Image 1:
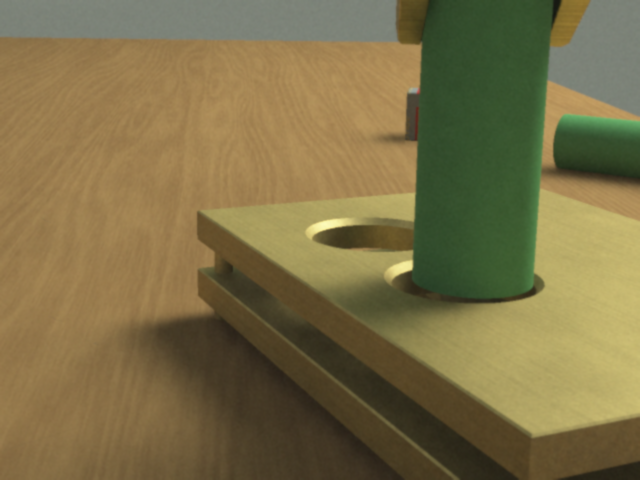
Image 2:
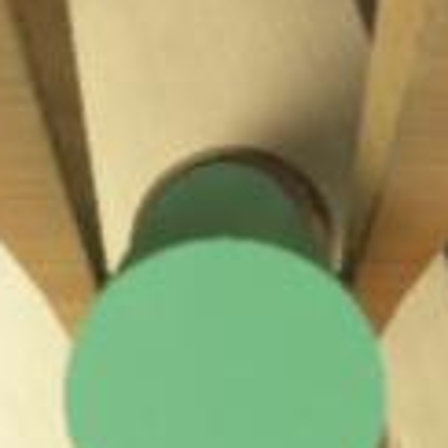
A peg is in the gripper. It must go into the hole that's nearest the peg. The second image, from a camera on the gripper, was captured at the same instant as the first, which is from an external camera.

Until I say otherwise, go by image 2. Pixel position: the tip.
(223, 241)
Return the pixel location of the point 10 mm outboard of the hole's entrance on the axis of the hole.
(233, 259)
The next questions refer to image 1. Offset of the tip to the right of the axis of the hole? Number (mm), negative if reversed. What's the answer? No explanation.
1.8
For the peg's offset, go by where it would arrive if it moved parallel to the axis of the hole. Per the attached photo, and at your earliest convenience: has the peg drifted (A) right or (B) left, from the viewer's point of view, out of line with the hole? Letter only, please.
A
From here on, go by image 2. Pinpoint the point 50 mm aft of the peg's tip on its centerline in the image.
(223, 299)
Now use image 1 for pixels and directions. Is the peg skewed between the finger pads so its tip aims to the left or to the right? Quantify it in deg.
0 deg
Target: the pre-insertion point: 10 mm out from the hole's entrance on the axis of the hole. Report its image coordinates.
(466, 233)
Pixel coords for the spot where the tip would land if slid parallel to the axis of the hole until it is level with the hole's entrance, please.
(472, 280)
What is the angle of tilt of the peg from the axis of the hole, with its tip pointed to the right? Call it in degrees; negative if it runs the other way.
0
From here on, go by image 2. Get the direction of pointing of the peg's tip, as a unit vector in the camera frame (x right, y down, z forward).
[0.00, -0.31, 0.95]
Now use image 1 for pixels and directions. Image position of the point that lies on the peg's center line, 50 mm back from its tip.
(485, 42)
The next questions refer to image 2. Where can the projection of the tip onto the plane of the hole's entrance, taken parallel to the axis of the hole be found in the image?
(223, 241)
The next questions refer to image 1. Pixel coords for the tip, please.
(472, 280)
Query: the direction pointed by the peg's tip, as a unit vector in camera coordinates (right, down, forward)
[-0.02, 0.97, 0.25]
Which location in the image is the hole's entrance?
(463, 278)
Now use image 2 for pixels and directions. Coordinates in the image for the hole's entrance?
(232, 250)
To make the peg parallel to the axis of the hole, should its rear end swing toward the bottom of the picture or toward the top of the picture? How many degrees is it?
0 deg
